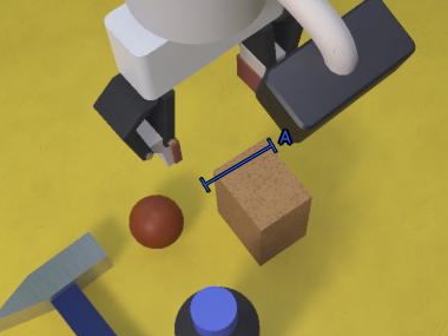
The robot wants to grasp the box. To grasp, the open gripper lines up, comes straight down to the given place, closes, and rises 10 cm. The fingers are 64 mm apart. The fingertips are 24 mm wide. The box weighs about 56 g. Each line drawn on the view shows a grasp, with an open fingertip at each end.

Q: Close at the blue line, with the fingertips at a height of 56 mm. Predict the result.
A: It's held firmly, and lifts cleanly.
